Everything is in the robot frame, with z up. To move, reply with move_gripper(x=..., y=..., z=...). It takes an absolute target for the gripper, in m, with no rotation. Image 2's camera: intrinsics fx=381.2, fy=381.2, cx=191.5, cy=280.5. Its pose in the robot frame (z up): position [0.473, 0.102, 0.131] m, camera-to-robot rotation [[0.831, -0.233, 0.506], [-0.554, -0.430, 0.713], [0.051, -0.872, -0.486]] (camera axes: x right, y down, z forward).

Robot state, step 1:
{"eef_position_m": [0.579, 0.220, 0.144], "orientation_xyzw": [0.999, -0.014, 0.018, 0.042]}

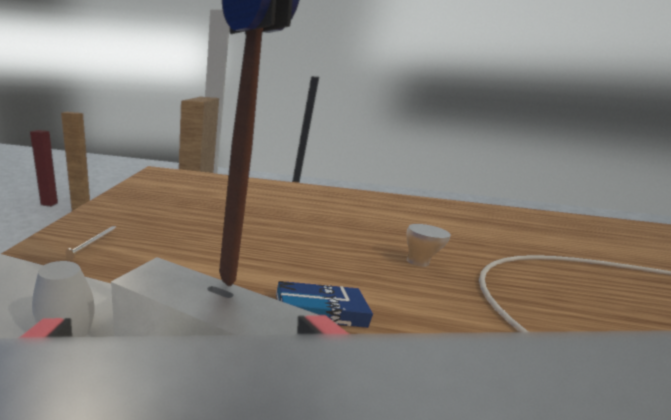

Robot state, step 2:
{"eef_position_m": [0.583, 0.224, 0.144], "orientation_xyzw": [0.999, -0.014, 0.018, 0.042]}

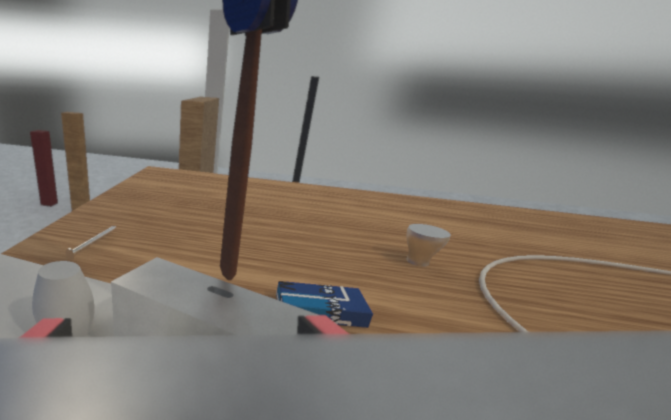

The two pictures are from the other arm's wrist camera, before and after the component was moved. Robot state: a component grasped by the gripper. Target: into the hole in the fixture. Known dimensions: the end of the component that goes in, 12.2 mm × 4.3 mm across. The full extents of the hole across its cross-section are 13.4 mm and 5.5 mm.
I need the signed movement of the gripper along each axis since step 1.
[0.004, 0.004, 0.000]
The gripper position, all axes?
[0.583, 0.224, 0.144]
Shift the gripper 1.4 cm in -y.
move_gripper(x=0.583, y=0.210, z=0.144)
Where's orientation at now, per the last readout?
[0.999, -0.014, 0.018, 0.042]
